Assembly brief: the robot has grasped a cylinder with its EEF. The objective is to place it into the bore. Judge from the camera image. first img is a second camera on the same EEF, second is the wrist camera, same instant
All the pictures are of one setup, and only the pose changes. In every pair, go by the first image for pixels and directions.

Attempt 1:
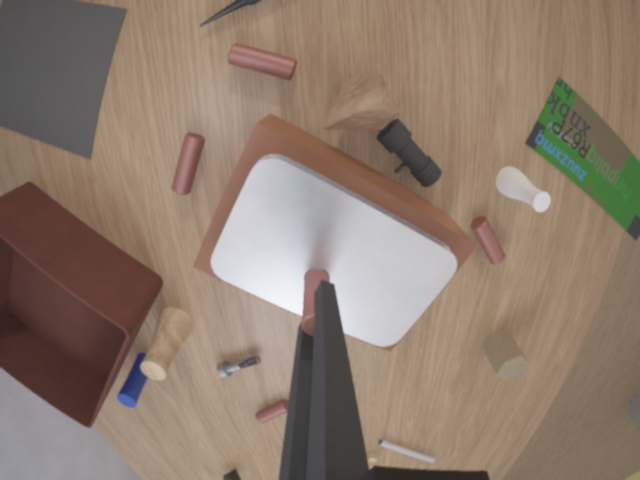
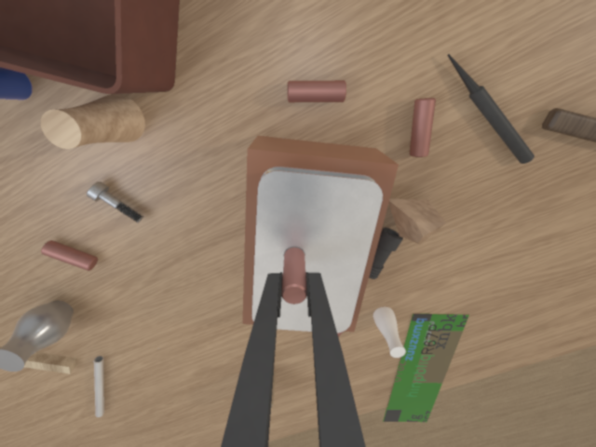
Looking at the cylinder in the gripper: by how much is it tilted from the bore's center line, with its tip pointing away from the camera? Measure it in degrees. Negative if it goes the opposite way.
0.0

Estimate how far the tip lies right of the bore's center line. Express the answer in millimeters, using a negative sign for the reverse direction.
0.0

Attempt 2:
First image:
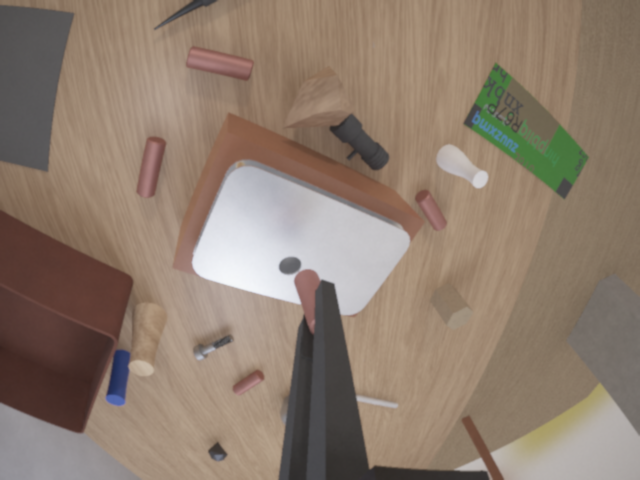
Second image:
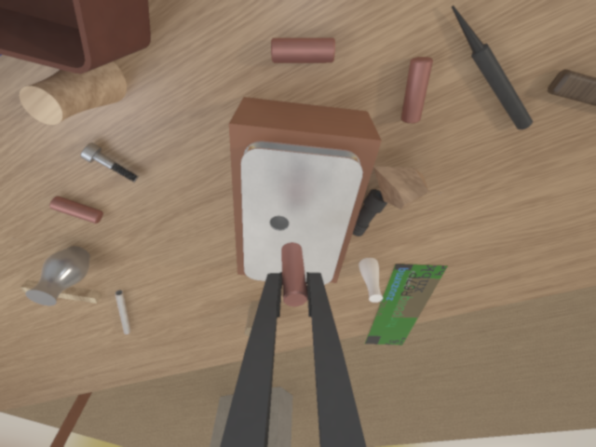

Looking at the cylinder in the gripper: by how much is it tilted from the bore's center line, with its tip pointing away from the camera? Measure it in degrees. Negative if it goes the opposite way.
+5.3

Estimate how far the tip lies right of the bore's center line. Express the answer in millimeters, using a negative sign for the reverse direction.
+6.6

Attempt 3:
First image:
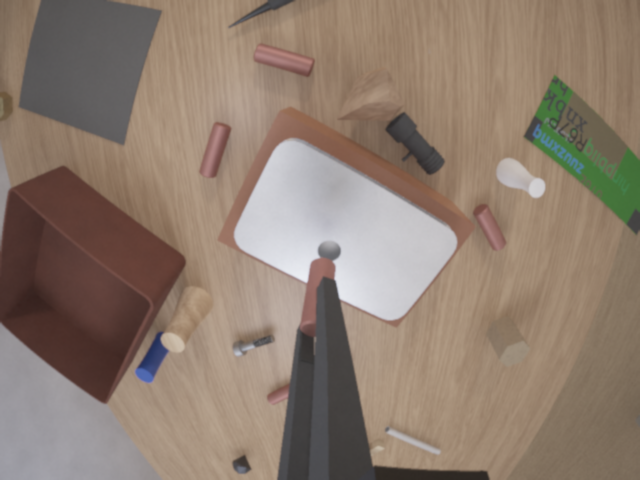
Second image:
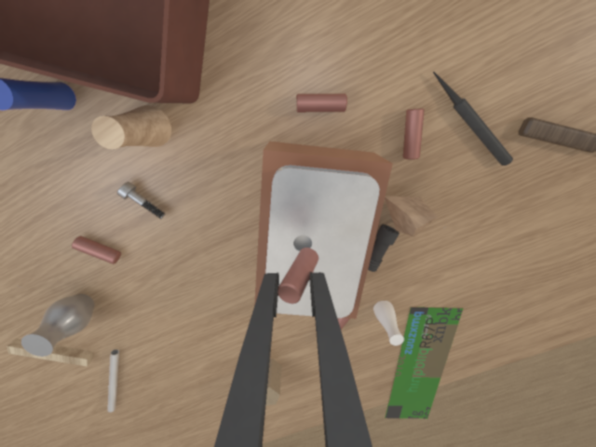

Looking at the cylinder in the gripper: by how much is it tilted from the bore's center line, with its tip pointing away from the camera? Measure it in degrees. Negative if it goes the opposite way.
-19.1

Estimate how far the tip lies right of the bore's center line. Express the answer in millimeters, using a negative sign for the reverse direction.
-3.1

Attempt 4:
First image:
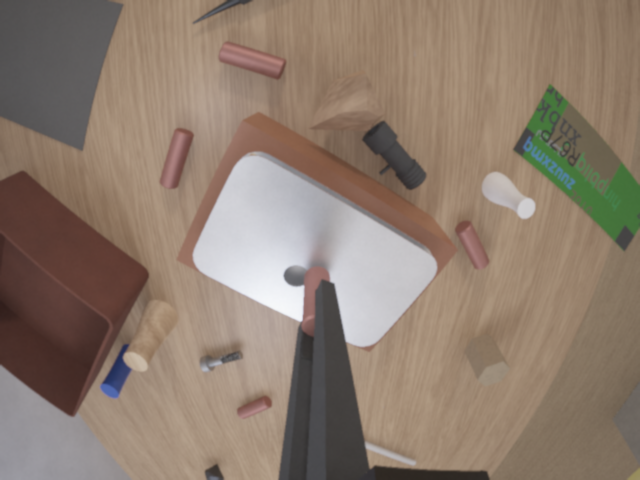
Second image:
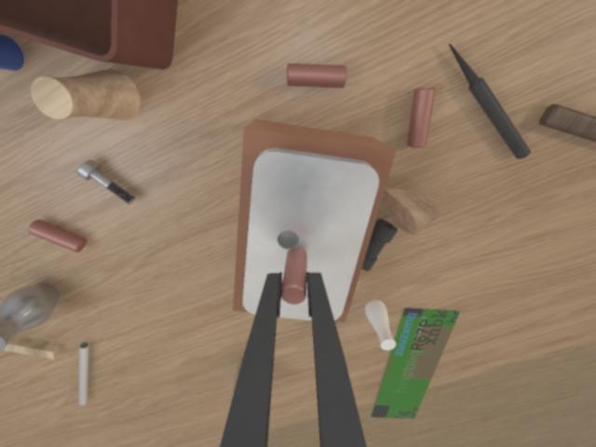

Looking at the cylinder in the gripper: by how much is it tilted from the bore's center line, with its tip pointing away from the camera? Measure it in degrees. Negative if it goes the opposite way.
-3.4

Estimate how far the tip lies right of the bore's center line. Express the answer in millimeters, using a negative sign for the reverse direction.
+11.4
